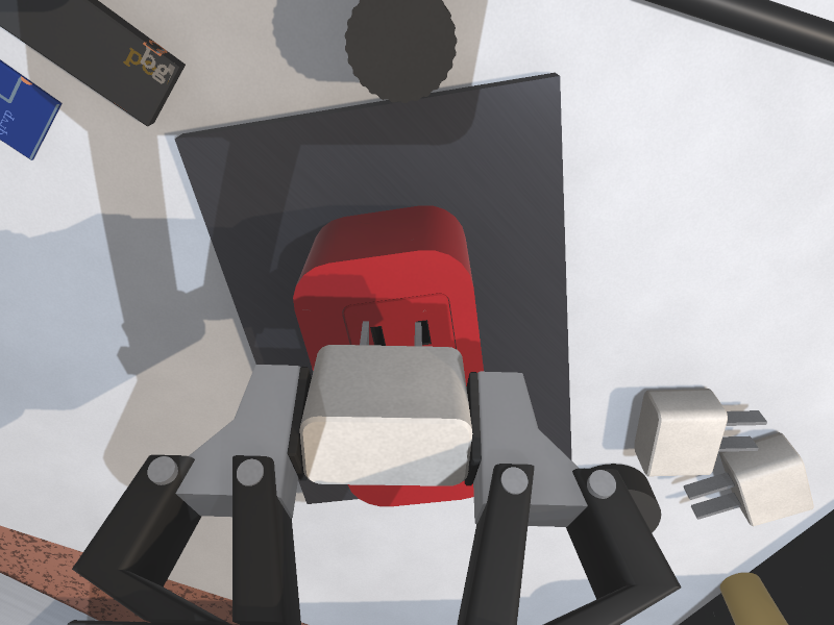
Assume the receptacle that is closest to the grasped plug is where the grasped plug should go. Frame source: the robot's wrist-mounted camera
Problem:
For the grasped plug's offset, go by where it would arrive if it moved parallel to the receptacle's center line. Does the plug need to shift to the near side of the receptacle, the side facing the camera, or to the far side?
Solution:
far

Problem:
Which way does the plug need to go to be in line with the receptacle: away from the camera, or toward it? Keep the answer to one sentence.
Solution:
It needs to go away from the camera.

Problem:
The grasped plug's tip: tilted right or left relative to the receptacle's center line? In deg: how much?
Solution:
1° left

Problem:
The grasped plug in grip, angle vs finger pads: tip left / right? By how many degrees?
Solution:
1° left

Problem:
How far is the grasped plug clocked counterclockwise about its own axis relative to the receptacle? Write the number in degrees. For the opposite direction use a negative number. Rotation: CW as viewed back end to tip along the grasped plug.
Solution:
-11

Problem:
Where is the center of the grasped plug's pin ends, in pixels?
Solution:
[392, 331]

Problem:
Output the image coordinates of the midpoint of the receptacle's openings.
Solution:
[401, 335]

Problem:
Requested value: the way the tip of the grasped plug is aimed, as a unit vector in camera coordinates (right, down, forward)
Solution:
[-0.01, -0.51, 0.86]

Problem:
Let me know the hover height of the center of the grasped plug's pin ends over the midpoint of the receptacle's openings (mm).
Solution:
14.2

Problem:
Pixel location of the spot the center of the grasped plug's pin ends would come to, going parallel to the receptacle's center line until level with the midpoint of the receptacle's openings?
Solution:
[394, 303]

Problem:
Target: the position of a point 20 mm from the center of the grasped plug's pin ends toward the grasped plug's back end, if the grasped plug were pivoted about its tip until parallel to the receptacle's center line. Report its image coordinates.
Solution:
[387, 381]
